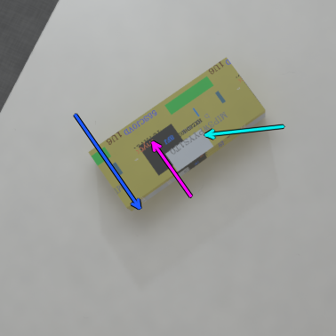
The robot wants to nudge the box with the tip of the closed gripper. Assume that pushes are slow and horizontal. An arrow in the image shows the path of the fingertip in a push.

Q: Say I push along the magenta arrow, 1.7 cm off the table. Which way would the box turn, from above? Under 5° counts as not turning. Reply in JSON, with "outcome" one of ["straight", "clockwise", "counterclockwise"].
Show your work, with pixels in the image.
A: The push goes from (190, 195) to (153, 142).
In the image, it goes mostly up.
The center of mass is at (179, 134).
The push's line passes left of the center of mass.
Pushing up, left of the center of mass, turns it clockwise.
Answer: {"outcome": "clockwise"}
